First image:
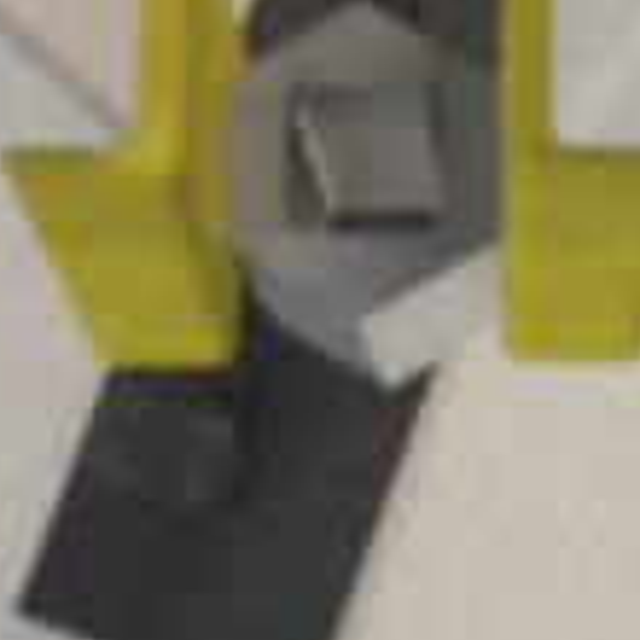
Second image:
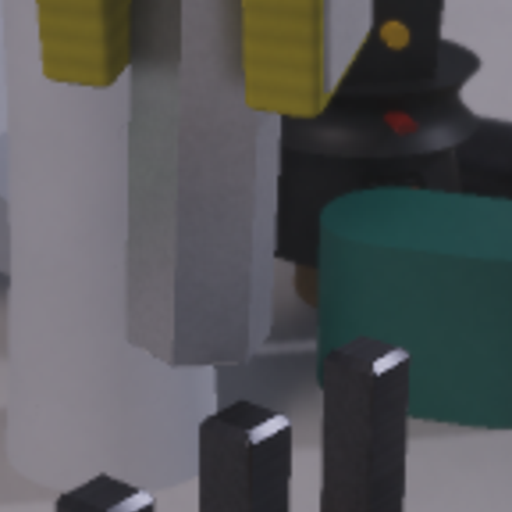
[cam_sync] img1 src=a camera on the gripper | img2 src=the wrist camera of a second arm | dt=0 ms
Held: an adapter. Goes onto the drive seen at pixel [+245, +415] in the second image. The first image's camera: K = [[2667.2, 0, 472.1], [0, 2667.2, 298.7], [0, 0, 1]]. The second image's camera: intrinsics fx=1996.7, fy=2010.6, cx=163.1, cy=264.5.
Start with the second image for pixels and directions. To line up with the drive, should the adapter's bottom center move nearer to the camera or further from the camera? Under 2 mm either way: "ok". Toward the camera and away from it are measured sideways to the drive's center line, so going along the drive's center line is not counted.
nearer

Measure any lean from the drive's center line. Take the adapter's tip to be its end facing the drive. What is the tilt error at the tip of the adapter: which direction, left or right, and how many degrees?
Left, 1.8°

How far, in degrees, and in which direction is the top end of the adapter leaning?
1.8° to the right

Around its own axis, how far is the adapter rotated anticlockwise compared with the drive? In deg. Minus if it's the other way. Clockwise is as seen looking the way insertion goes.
20.3

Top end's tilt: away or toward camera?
toward
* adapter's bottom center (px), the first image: (388, 265)
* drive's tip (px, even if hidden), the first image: (261, 133)
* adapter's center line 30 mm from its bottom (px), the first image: (368, 189)
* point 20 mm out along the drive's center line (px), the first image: (246, 74)
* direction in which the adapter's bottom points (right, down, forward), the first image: [0.00, 0.11, 0.99]
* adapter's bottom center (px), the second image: (198, 338)
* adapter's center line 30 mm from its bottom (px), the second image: (207, 36)
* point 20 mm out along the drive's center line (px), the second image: (246, 210)
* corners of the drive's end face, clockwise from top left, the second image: (204, 416), (241, 397), (285, 413), (249, 433)
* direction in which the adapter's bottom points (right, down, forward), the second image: [-0.02, 0.92, 0.40]
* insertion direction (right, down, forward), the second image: [0.01, 0.93, 0.38]
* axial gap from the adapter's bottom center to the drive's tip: 3.1 mm
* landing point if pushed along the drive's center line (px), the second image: (198, 367)
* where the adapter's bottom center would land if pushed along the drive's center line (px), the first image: (388, 271)
